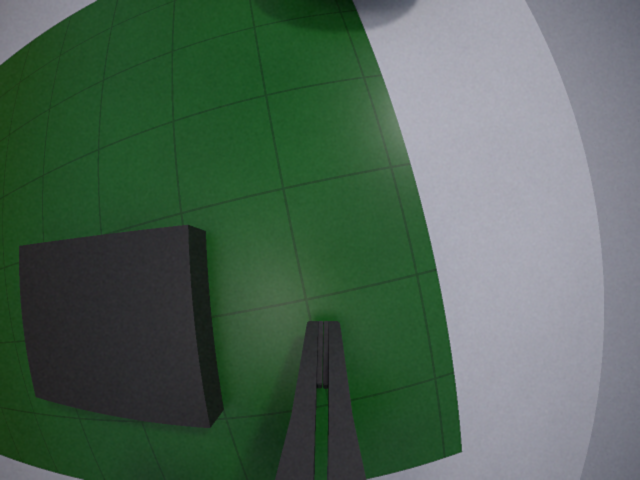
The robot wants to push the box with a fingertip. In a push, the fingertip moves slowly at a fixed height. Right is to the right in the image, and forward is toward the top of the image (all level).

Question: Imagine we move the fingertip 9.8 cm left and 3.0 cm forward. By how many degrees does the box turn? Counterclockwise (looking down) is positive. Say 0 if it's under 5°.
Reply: 19

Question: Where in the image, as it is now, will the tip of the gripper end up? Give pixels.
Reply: (125, 252)

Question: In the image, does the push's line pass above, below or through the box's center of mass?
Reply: Above it

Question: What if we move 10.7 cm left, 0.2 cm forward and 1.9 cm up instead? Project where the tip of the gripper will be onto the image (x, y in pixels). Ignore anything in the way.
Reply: (87, 309)

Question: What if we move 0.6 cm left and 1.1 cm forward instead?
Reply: (308, 299)
